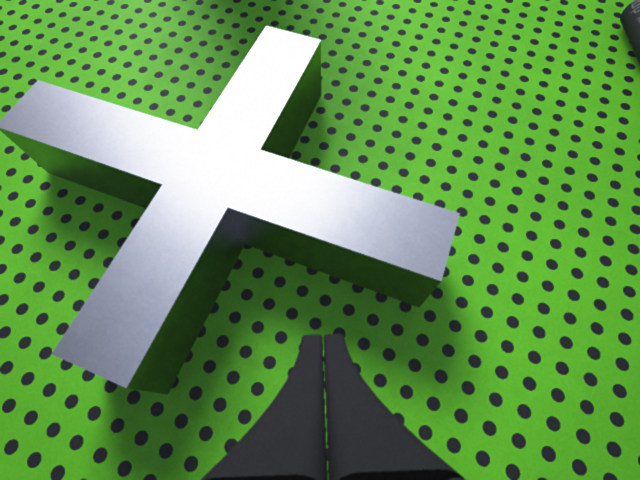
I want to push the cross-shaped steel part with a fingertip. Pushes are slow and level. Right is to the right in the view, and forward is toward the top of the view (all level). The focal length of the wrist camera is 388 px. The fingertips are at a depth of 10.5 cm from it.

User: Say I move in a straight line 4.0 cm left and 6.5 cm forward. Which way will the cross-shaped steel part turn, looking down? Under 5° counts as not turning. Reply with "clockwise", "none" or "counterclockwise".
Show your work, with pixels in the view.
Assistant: The push goes from (323, 357) to (205, 161).
In the view, it goes mostly up.
The center of mass is at (222, 190). Projected to the push's height, it's at (215, 175).
The push's line passes through the center of mass.
Pushing up, through the center of mass, slides it with almost no turn.
Answer: none
